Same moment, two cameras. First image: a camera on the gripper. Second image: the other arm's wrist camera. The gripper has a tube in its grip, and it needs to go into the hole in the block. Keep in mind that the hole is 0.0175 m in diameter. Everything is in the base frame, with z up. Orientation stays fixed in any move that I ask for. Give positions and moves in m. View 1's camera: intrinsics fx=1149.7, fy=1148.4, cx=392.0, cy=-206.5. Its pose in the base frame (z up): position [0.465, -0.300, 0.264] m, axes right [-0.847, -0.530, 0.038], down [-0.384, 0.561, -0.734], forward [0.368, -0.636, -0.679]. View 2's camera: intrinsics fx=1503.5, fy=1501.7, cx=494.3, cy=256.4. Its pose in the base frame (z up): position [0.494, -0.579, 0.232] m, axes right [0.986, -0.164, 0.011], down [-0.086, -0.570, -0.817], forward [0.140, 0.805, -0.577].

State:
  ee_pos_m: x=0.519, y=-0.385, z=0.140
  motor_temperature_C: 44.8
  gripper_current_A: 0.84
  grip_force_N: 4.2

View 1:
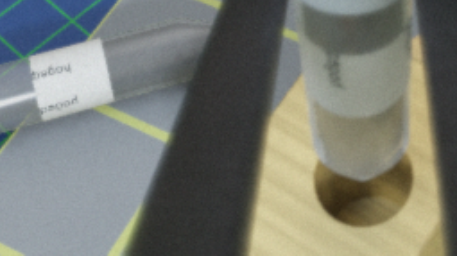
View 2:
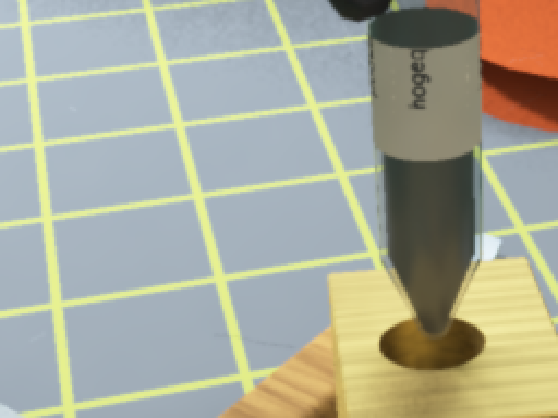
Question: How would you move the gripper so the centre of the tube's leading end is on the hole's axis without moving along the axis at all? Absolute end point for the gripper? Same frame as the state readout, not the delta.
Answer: x=0.519, y=-0.385, z=0.140
